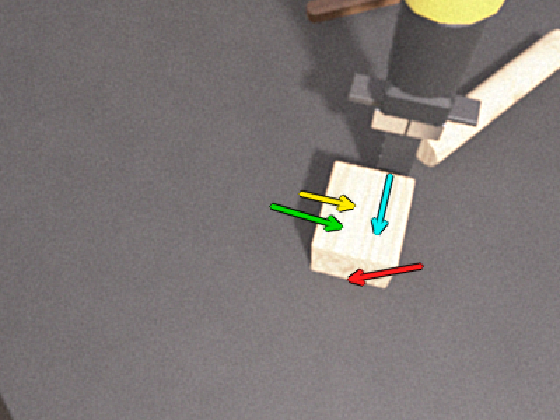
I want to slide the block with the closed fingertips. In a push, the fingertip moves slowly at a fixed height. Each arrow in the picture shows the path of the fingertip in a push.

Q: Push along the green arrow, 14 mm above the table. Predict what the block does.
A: It slides along with almost no turn.
